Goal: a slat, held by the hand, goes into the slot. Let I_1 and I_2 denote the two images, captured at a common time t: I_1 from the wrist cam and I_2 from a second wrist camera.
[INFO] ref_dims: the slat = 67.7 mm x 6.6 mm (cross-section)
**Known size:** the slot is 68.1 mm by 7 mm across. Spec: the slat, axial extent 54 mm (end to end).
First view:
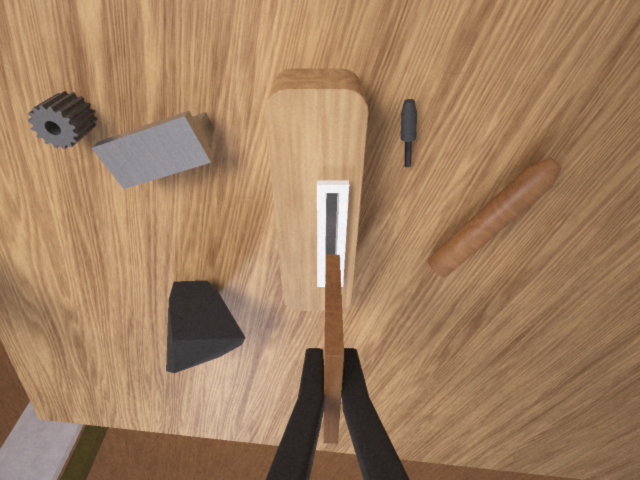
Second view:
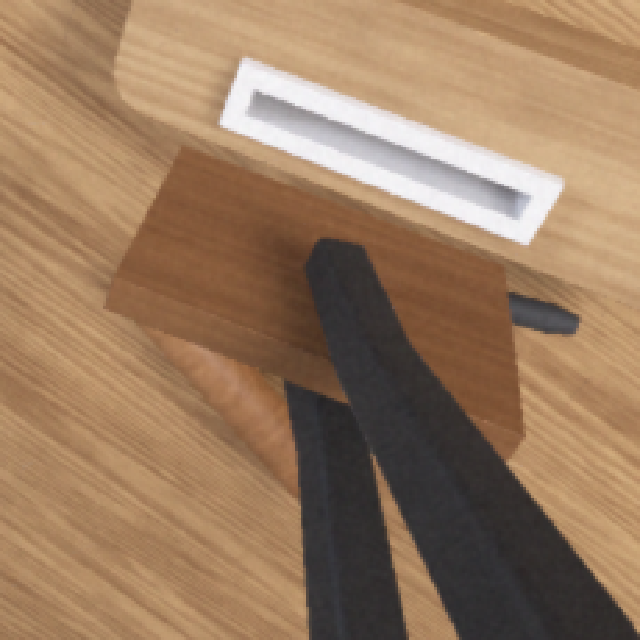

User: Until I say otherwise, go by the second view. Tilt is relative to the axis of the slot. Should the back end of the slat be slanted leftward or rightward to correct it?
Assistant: It should be slanted leftward.
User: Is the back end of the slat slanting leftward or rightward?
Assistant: It slants rightward.
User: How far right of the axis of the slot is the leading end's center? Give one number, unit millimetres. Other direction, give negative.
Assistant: -7.1
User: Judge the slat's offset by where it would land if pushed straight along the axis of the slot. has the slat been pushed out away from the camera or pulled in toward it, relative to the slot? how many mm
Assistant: pulled in toward the camera, 2.4 mm
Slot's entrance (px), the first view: (331, 242)
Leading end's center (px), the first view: (331, 304)
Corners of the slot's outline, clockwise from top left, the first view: (326, 193), (339, 193), (336, 282), (325, 282)
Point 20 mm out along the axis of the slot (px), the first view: (332, 266)
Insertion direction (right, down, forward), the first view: [0.00, -0.64, 0.77]
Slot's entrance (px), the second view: (384, 155)
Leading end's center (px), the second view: (335, 218)
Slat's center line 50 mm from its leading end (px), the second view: (310, 358)
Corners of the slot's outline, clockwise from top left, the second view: (253, 89), (532, 196), (517, 221), (243, 115)
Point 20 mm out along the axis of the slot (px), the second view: (377, 192)
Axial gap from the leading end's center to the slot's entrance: 40.4 mm
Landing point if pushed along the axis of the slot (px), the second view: (355, 140)
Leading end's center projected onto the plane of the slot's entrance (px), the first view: (329, 251)
